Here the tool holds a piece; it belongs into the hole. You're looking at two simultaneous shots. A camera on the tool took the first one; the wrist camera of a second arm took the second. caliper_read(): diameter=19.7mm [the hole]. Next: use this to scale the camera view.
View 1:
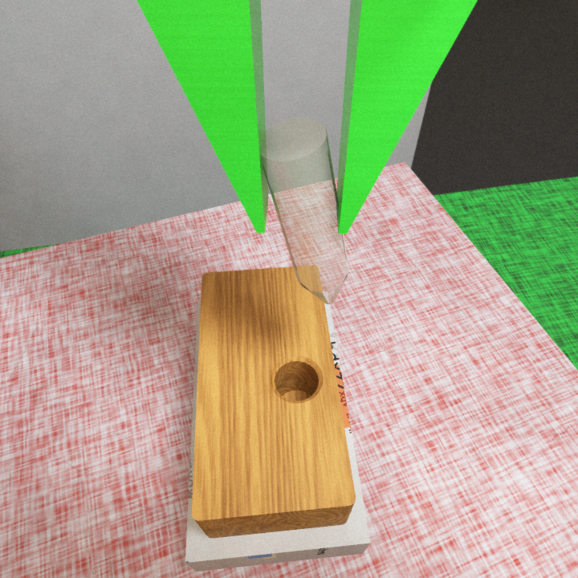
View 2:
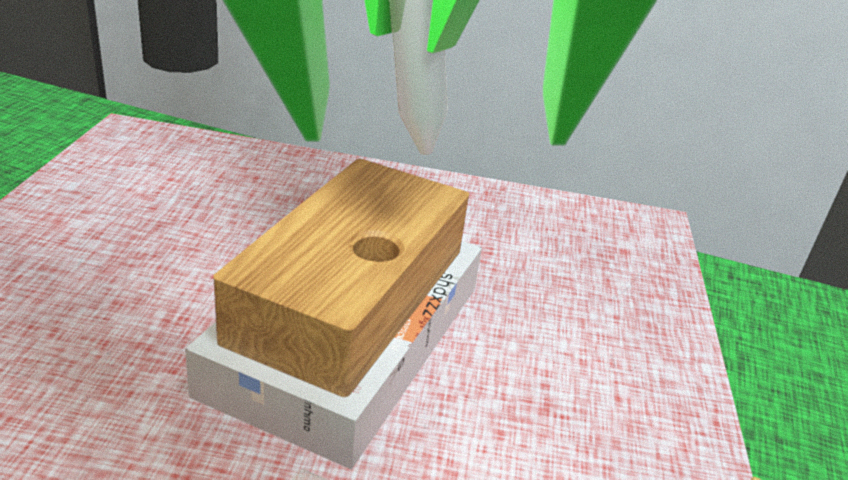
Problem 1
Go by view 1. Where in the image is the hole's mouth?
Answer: (296, 378)
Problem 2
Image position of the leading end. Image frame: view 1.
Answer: (329, 299)
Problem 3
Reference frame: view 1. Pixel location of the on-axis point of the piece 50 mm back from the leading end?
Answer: (306, 200)
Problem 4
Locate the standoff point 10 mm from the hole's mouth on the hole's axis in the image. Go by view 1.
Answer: (296, 367)
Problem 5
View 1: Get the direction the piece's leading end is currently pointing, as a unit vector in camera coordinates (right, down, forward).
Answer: [0.19, 0.61, 0.77]
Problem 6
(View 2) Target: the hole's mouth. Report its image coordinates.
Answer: (376, 245)
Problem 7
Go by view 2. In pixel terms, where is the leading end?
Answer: (426, 152)
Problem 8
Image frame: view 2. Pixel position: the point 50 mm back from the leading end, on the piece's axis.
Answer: (417, 24)
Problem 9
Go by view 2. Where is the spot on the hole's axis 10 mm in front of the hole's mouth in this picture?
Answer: (378, 225)
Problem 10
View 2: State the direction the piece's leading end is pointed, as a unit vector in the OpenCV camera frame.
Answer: [0.06, 0.89, 0.45]
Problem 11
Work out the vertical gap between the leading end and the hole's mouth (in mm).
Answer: 43.9 mm
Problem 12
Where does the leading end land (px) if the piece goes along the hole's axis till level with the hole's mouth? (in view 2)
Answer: (415, 244)
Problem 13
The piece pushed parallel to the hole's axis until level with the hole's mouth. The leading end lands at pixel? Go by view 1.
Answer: (323, 356)
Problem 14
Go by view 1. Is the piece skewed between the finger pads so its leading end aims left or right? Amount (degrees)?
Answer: Right, 11°
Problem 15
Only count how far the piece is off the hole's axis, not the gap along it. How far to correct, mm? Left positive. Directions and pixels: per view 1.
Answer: 11.6 mm
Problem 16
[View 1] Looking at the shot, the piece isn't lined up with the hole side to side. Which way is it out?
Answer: Right
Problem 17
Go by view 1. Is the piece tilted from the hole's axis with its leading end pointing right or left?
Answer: Right
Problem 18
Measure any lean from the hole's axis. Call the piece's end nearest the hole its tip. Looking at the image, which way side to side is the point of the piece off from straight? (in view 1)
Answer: Right
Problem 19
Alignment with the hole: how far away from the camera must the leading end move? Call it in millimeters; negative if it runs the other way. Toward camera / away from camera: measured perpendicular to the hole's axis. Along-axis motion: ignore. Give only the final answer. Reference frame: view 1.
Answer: -11.9
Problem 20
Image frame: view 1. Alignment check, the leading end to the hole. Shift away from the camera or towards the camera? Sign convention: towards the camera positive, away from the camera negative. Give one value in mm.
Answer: 11.9
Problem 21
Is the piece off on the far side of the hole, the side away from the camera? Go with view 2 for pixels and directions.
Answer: Yes
